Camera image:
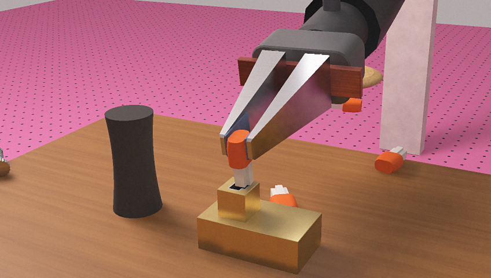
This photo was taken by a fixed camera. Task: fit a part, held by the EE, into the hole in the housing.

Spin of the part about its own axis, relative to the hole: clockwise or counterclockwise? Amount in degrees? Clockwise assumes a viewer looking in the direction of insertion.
Counterclockwise, 2°

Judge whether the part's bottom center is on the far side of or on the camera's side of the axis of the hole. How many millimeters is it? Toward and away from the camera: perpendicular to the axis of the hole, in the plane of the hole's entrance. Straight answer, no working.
Far side, 2.3 mm

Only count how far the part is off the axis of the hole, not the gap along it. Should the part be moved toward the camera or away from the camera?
toward the camera

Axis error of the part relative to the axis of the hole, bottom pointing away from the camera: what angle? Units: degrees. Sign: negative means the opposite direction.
8

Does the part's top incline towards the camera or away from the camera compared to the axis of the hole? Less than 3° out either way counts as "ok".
Towards

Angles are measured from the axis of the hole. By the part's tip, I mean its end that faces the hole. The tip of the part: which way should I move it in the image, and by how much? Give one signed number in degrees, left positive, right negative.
5°

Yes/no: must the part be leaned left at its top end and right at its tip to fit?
no
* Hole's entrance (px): (238, 185)
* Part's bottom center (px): (244, 182)
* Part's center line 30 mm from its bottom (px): (239, 140)
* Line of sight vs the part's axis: 56°
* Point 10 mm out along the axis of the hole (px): (238, 170)
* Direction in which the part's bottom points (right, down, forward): [0.10, 0.86, 0.50]
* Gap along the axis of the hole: 1.1 mm
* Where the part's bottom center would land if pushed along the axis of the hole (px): (244, 183)
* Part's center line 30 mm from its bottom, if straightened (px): (243, 136)
